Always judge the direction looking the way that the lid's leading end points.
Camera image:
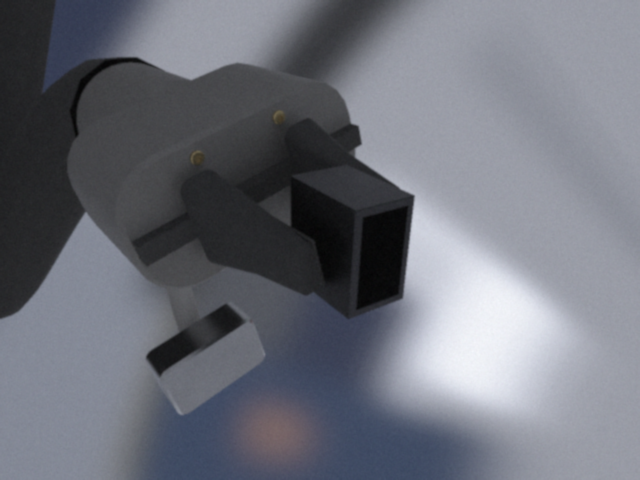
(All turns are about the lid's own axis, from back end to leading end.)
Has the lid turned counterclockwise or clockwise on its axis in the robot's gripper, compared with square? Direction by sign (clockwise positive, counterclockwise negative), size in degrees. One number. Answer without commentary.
-17
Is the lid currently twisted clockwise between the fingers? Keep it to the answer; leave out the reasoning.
no
